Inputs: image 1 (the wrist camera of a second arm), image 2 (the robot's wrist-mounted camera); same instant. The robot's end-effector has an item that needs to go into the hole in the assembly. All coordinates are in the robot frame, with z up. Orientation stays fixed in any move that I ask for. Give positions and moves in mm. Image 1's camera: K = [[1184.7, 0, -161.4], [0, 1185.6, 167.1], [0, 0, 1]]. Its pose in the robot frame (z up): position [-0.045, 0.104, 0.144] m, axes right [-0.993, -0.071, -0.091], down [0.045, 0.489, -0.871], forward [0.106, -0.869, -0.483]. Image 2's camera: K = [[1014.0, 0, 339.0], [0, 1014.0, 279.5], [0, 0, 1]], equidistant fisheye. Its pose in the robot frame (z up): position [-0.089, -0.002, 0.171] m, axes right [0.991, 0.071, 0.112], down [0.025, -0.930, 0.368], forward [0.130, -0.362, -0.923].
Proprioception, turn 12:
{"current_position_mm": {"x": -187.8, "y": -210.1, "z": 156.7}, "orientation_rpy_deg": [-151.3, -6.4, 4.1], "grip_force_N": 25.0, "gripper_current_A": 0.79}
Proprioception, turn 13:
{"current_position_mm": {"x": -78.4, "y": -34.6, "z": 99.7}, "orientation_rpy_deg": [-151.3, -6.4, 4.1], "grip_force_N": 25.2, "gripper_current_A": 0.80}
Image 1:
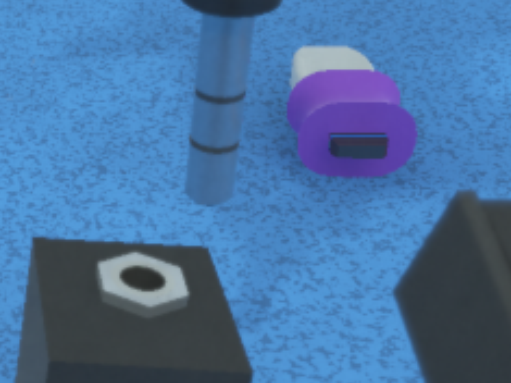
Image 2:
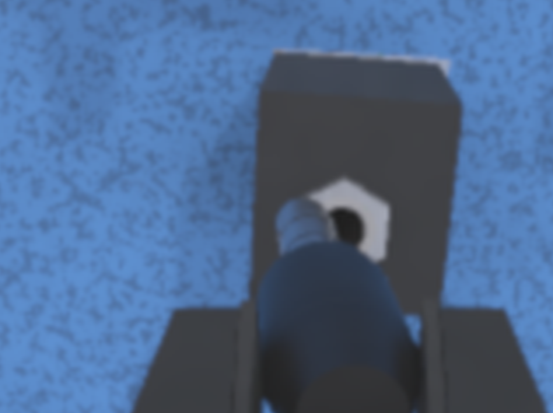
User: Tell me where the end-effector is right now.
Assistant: {"x": -78.4, "y": -34.6, "z": 99.7}
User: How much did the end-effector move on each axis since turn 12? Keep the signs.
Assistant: {"x": 109.4, "y": 175.5, "z": -57.0}
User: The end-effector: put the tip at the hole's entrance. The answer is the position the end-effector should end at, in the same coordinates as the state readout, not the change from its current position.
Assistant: {"x": -71.2, "y": -41.5, "z": 81.8}
